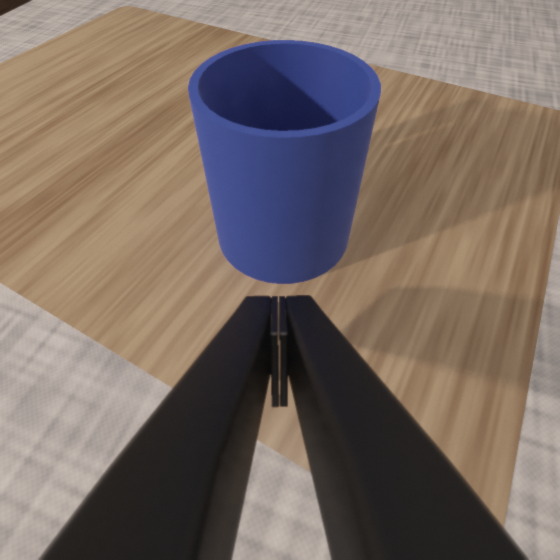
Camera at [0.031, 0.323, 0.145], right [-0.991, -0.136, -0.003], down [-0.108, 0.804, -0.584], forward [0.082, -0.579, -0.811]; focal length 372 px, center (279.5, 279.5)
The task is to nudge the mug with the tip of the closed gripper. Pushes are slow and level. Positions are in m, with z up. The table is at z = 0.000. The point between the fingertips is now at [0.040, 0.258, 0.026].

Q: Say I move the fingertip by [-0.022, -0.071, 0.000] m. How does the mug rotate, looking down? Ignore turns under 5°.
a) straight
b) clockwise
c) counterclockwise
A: c
